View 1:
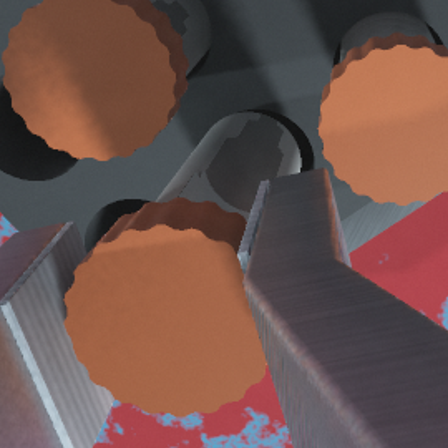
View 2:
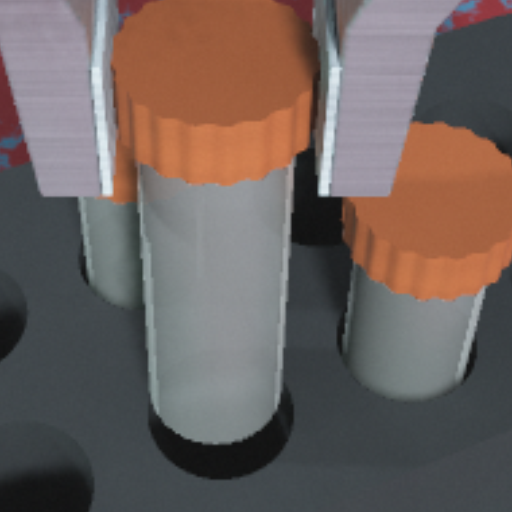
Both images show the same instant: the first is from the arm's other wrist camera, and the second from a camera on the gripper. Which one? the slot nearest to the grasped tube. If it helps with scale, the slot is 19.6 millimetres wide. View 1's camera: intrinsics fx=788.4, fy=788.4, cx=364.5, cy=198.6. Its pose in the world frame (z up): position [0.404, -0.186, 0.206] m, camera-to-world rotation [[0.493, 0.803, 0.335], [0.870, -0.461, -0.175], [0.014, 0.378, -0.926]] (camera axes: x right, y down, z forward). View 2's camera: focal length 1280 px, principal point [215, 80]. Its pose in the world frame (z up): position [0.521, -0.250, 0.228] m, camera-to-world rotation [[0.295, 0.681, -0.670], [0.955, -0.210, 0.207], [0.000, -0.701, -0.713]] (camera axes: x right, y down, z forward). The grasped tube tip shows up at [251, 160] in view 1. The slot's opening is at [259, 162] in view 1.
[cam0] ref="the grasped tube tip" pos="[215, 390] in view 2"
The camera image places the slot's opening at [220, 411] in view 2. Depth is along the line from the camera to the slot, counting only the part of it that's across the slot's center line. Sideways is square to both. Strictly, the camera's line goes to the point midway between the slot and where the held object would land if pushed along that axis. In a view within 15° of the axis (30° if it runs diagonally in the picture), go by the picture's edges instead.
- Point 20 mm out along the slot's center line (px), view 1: [244, 206]
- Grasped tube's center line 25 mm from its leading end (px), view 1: [227, 209]
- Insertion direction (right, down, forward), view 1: [-0.01, -0.38, 0.93]
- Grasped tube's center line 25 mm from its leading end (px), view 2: [215, 270]
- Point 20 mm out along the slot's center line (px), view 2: [221, 327]
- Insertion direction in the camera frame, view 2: [0.00, 0.70, 0.71]
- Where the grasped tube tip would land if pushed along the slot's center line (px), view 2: [215, 400]
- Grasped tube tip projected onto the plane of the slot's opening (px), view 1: [252, 155]

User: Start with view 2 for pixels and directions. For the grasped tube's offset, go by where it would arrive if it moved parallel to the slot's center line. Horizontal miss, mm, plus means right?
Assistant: -0.7 mm

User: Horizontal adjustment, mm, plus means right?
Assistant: 0.7 mm

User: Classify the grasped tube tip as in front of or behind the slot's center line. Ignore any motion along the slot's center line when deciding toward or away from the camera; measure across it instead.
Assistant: Behind

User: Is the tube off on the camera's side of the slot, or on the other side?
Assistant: the other side

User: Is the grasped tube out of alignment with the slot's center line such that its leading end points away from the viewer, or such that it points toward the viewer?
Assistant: Toward

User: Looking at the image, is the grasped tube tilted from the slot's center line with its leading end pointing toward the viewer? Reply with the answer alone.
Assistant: Yes
